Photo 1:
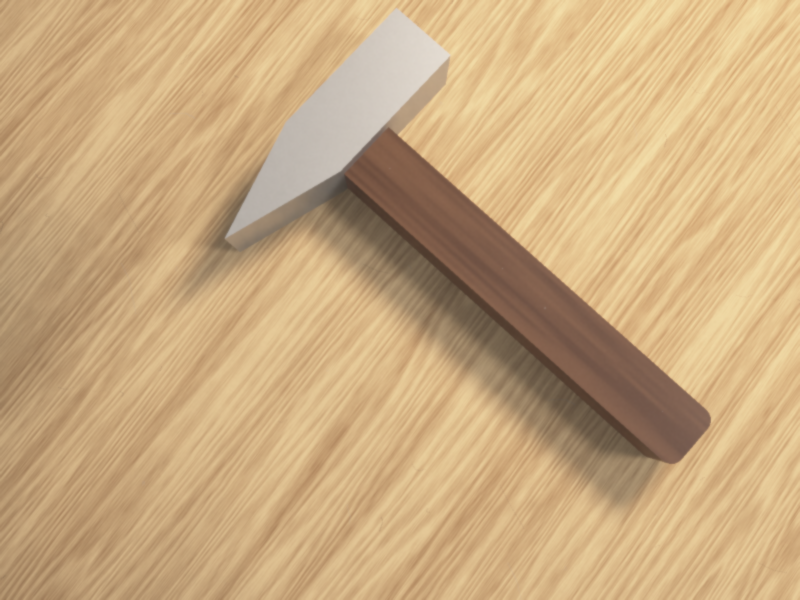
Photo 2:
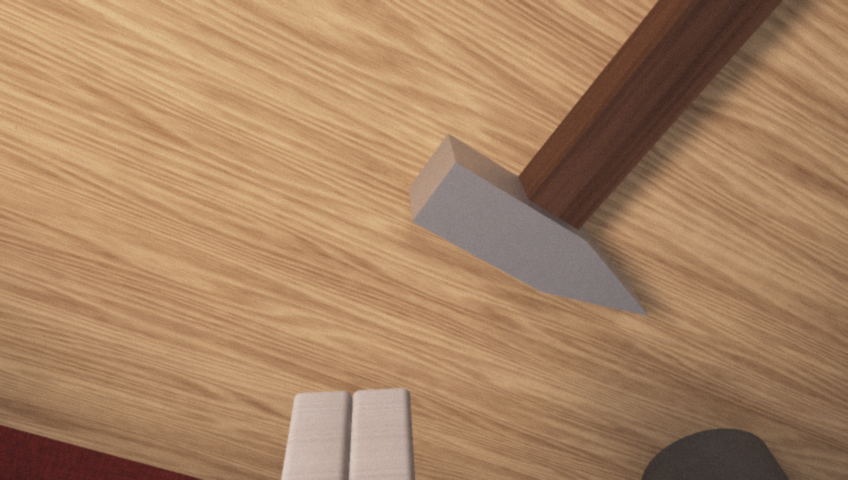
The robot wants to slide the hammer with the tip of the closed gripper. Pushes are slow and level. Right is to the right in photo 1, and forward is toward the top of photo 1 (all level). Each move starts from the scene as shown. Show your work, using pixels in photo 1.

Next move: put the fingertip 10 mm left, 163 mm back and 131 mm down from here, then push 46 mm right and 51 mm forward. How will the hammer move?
Center of mass: (363, 141)
Path: (407, 373) to (516, 252)
Looking along the push, its line passes 79 mm right of the center of mass.
Pushing on the right turns it counterclockwise.
Answer: It slides, and turns counterclockwise by about 25° (seen from above).

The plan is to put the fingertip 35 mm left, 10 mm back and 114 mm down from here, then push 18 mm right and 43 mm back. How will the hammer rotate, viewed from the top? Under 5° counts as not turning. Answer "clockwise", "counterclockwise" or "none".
Center of mass: (363, 141)
Path: (347, 2) to (390, 103)
Looking along the push, its line passes 16 mm left of the center of mass.
Pushing on the left turns it clockwise.
Answer: clockwise
